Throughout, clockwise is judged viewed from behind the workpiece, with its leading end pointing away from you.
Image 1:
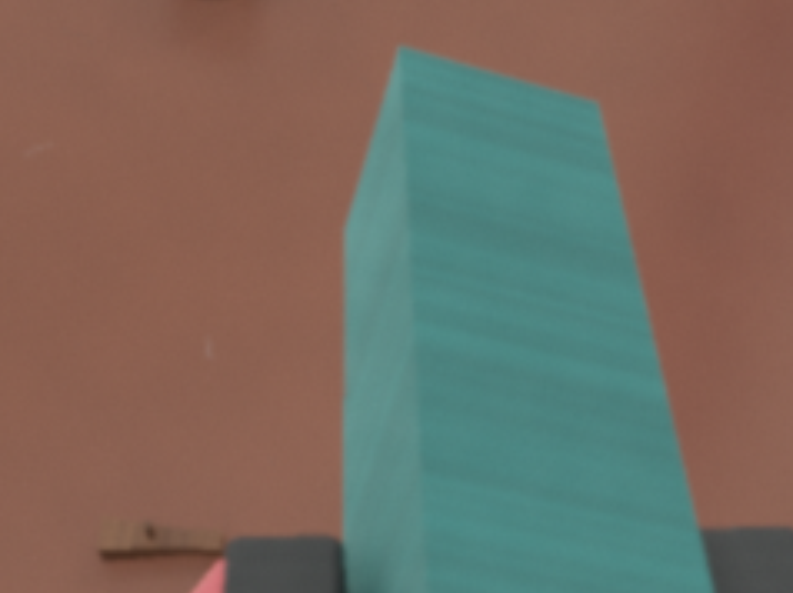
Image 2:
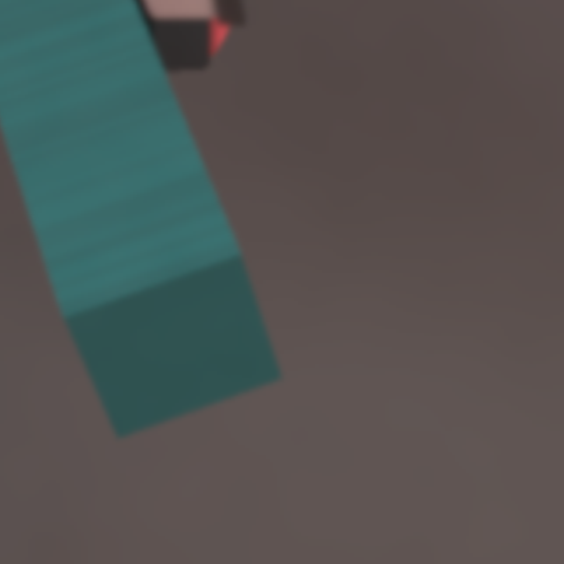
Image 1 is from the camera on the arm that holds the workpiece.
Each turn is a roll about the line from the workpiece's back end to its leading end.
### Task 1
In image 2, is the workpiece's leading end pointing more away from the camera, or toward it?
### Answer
toward

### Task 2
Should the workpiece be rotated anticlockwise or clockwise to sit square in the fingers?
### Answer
anticlockwise

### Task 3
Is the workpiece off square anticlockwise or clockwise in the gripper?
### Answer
clockwise
